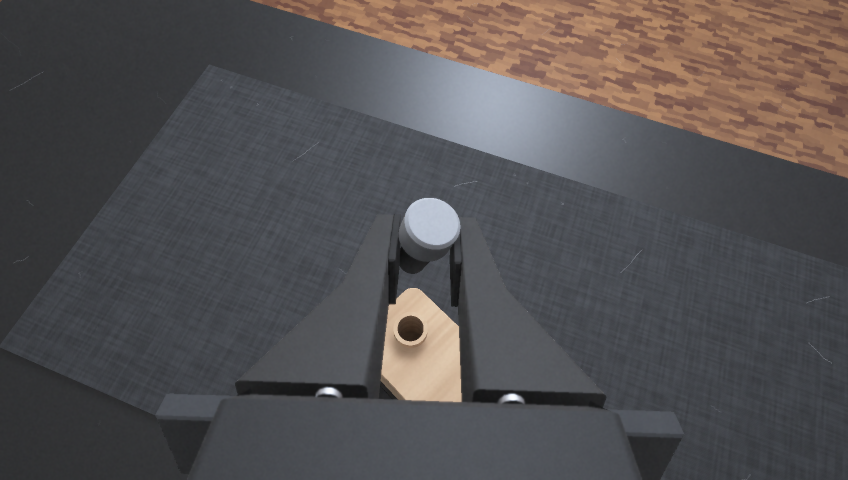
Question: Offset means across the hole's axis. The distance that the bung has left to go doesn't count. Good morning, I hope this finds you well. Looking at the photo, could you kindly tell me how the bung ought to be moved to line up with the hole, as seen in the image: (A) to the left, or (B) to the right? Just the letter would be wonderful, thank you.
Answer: A

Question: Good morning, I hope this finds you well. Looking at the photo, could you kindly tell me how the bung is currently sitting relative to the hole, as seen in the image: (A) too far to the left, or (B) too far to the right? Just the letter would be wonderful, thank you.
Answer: B

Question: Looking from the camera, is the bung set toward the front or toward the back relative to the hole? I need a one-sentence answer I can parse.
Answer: It is set toward the back.

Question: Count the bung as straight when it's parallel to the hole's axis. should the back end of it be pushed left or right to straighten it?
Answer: left

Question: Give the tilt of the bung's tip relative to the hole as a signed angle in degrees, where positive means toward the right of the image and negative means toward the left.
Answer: -13°

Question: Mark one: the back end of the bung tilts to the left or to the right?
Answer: right
